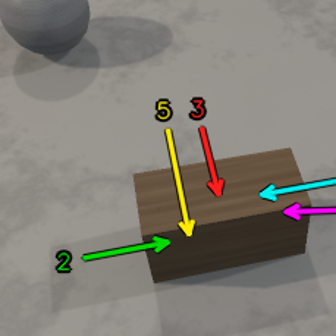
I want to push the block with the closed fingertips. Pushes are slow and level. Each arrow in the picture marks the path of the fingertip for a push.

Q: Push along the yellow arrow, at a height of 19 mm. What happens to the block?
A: It slides, and turns counterclockwise by about 55° (seen from above).
